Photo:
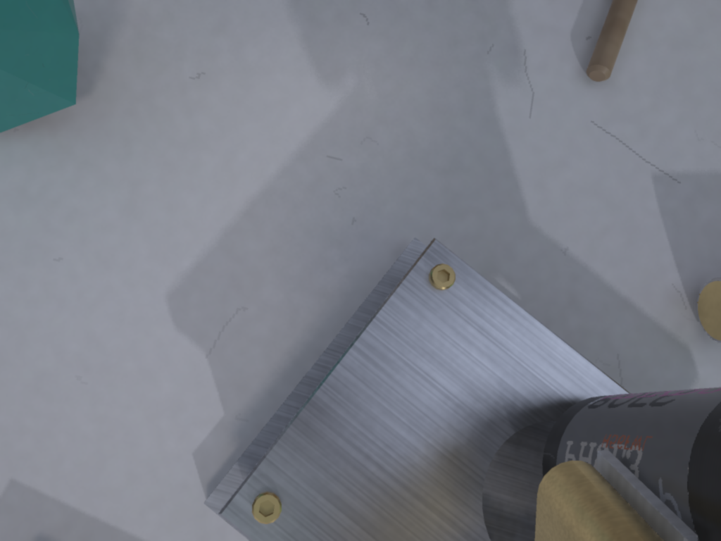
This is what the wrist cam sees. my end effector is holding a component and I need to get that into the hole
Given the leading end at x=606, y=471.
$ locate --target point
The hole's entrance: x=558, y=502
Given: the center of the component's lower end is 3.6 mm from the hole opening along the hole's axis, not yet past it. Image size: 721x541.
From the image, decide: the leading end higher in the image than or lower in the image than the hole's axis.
Higher

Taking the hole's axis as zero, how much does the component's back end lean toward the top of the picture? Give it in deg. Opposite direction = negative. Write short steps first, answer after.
Leading end at x=606, y=471
20 mm back along its center line: x=688, y=484
If it were straight, that would be at x=686, y=489
The difference has a component of 5.5 px toward the top of the picture
At about 7.49 px/mm, that's 5.5 / 7.49 = 0.7 mm
Its back end leans asin(0.7 / 20) = 2° that way, so its leading end points toward the bottom of the picture
Answer: 2

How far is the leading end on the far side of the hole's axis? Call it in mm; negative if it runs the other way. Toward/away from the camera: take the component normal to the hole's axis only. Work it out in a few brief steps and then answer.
Leading end at x=606, y=471, hole at x=558, y=502
Gap along the axis ≈ 3.6 mm
Pushed straight in, it lands at x=595, y=469
Its miss has a component of 30.5 px to the far side
Scale that way ≈ 5.5 px/mm
Offset = 30.5 / 5.5 = 5.5 mm
Answer: 5.5

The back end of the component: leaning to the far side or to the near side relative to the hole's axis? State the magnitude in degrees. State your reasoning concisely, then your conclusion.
If it were straight, the component would be seen about 31° from end-on
It's seen about 31° from end-on
Its back end leans 31 - 31 = 0°
Answer: 0°
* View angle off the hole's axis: 27°
